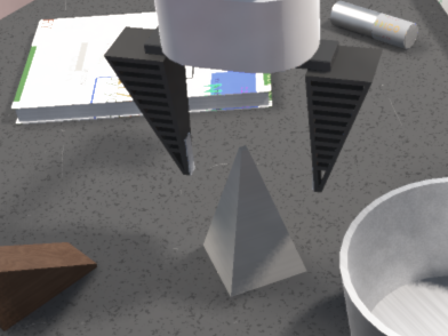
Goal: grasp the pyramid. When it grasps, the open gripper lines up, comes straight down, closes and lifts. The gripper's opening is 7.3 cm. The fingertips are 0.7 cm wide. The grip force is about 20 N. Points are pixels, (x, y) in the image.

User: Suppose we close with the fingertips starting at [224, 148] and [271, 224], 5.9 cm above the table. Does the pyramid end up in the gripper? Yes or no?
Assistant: Yes
